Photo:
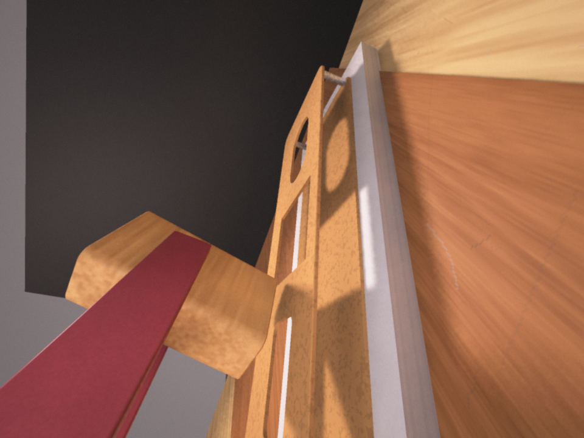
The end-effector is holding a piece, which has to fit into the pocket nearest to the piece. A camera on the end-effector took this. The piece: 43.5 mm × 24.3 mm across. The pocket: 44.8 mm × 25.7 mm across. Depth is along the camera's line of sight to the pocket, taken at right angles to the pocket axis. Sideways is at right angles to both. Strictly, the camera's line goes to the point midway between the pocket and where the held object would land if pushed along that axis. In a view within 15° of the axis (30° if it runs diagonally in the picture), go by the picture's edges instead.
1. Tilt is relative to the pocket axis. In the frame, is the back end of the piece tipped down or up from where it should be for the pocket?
up
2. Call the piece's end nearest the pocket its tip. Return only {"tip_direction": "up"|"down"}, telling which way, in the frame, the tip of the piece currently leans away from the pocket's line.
{"tip_direction": "down"}
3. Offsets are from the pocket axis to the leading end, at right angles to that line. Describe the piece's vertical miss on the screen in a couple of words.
Too far up
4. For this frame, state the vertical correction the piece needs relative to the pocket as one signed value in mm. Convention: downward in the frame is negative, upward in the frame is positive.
-19 mm
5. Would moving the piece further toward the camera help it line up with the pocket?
Yes
